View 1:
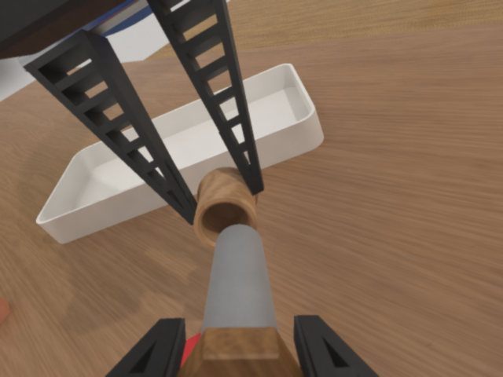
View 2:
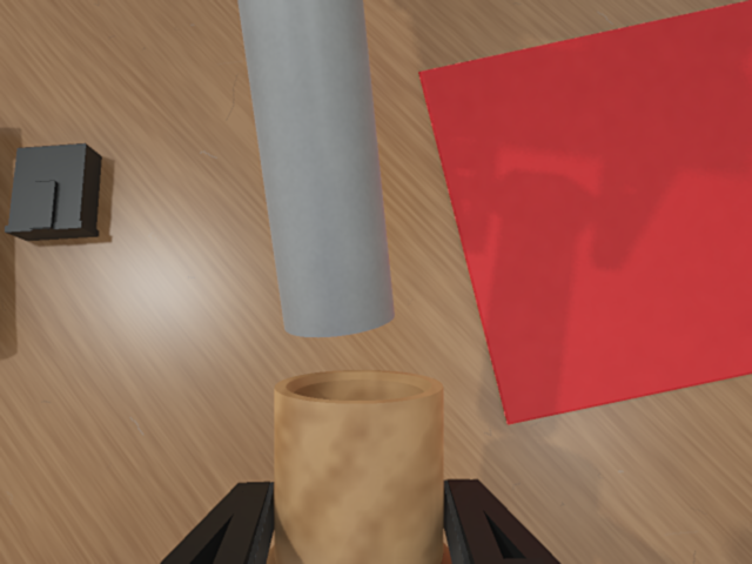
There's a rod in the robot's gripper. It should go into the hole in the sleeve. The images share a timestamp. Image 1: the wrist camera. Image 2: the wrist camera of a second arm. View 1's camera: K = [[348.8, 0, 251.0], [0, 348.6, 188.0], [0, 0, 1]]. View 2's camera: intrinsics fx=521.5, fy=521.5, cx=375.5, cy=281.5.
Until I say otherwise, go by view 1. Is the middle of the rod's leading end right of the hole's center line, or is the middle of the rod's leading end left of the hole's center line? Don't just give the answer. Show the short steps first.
Tip at (239, 246), hole at (225, 225)
Gap along the axis ≈ 8.8 mm
Pushed straight in, it lands at (239, 233)
Its miss has a component of 14.1 px right
Scale that way ≈ 2.63 px/mm
Offset = 14.1 / 2.63 = 5.4 mm
Answer: right
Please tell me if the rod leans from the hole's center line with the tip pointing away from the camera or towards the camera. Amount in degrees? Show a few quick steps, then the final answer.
If it were straight, the rod would be seen about 35° from end-on
It's seen about 22° from end-on
Its rear end leans 35 - 22 = 13° towards the camera, so its tip points away from the camera
Answer: away, 13 deg
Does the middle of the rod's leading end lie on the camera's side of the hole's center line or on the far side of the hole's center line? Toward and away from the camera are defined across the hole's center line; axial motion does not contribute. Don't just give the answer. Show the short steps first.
View 1: tip at (239, 246), hole at (225, 225)
View 2: tip at (340, 320), hole at (359, 384)
Let g be the gap along the axis, d the offset away from view 1's camera, and s the offset to the right in view 1
s ≈ 5.4 mm
In view 1 it looks 7.1 mm out along the axis: 0.52 g + 0.85 d - 0.03 s = 7.1
In view 2 it looks 9.7 mm out along the axis: 0.98 g + 0.17 d + 0.1 s = 9.7
Solving: g = 8.8 mm, d = 3.2 mm
Answer: far side
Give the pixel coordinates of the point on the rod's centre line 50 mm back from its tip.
(239, 334)
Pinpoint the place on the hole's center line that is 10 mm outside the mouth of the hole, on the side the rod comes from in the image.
(224, 240)
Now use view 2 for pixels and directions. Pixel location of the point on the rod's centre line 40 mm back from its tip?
(306, 44)
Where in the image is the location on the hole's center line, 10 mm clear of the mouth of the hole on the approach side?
(359, 314)
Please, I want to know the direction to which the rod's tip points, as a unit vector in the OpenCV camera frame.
[0.10, 0.98, 0.19]
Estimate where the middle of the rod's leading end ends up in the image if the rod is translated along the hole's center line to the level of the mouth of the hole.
(340, 377)
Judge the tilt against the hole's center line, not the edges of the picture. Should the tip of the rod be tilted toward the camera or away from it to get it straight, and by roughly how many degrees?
Toward the camera, 11°
